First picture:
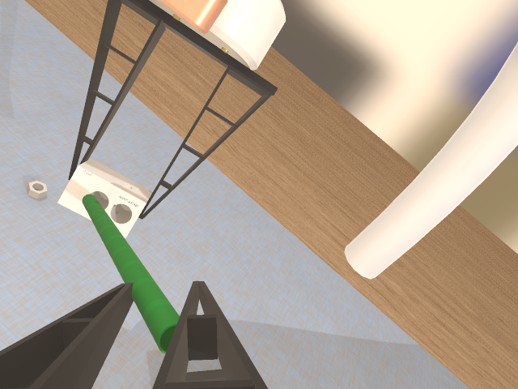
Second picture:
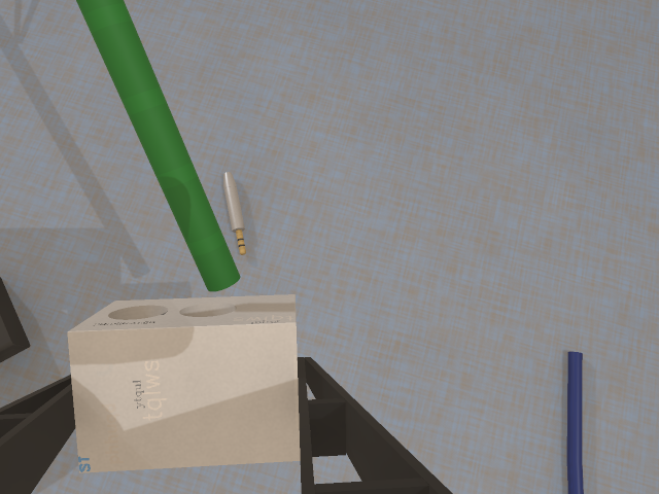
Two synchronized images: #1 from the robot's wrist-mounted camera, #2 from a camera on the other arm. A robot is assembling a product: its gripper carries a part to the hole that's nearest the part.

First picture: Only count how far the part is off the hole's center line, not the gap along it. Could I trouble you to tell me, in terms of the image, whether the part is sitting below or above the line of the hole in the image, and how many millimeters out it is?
Above, 2 mm
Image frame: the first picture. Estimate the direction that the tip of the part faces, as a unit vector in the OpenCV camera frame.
[-0.48, -0.18, 0.86]
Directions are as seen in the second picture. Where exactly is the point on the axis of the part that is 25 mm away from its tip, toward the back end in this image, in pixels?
(181, 184)
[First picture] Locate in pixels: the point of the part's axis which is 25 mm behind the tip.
(94, 209)
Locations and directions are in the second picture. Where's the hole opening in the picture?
(208, 309)
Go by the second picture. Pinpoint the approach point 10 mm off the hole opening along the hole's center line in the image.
(206, 268)
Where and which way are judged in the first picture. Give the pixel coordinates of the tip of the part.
(89, 200)
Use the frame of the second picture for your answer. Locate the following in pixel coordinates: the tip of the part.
(223, 282)
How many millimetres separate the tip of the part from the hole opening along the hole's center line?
6 mm
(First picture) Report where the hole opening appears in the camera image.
(97, 201)
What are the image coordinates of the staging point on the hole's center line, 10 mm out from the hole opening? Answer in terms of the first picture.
(93, 205)
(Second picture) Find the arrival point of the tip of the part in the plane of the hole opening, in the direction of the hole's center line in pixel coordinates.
(225, 309)
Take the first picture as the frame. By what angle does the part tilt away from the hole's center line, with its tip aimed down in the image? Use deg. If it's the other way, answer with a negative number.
1
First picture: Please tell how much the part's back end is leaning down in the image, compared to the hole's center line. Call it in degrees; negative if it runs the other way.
-1
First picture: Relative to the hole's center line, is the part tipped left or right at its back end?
right
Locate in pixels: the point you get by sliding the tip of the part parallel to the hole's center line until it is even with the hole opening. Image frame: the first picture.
(92, 198)
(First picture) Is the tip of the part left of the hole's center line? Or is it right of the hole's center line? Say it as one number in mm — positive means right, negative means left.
-3
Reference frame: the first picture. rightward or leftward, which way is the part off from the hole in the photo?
leftward
